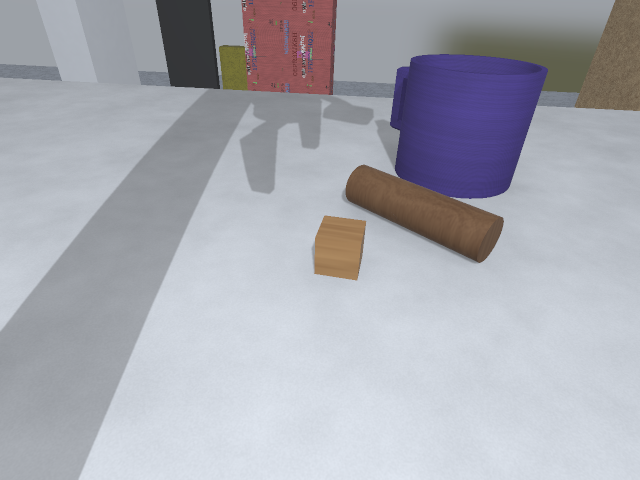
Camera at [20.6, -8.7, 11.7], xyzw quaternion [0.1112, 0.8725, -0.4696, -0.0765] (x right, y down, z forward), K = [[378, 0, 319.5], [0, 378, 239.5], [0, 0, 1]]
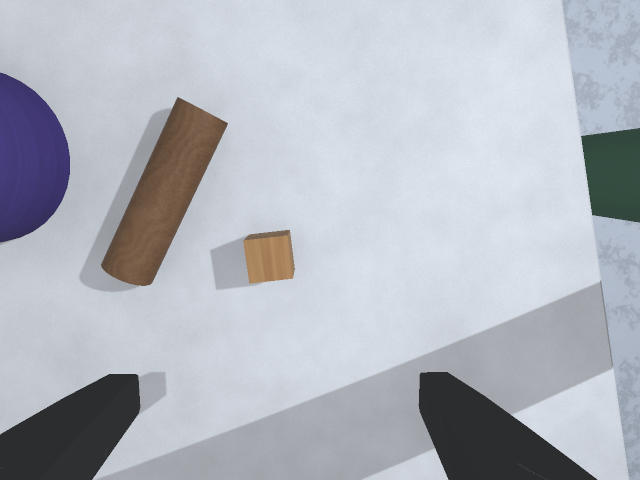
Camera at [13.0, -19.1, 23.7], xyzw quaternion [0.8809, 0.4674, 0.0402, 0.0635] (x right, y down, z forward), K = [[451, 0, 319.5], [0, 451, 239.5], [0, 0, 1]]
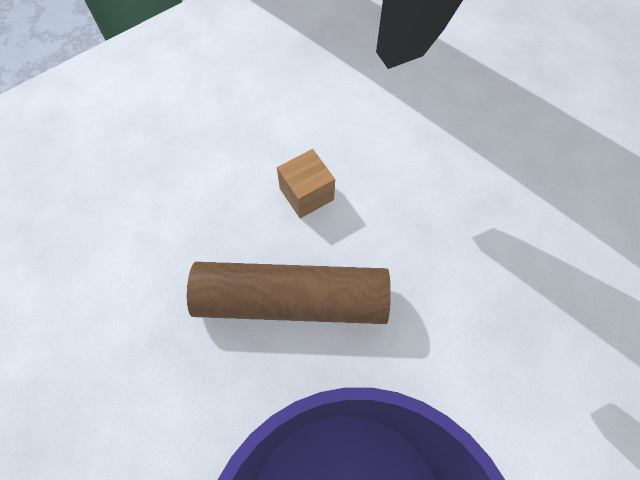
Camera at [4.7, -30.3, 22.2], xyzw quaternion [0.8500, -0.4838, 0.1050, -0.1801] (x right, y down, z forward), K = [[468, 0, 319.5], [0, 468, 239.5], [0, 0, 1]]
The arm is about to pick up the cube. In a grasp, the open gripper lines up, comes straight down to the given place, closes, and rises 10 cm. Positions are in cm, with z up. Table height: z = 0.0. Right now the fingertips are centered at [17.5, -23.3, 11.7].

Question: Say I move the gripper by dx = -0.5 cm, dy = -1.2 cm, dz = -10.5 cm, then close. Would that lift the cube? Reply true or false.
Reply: false
